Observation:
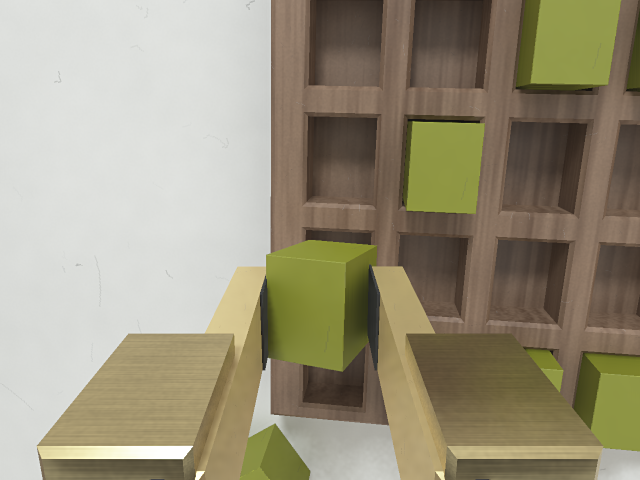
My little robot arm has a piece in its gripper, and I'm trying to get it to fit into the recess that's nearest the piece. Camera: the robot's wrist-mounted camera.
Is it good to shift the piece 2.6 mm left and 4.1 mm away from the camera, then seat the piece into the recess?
Not yet. Swing the piece's rear end 16° right, pivoting on its leading end. Then make that move, and slide it straight in.
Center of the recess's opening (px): (336, 272)
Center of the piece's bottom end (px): (341, 287)
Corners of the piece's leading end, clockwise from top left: (309, 239), (377, 245), (373, 335), (307, 325)
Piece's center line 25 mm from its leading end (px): (307, 309)
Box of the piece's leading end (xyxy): [307, 239, 377, 335]
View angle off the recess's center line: 18°
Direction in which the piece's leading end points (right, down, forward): [0.37, -0.14, 0.92]
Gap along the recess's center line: 25.1 mm
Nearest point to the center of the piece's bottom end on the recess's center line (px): (329, 297)
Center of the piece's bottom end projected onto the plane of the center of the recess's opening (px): (346, 263)
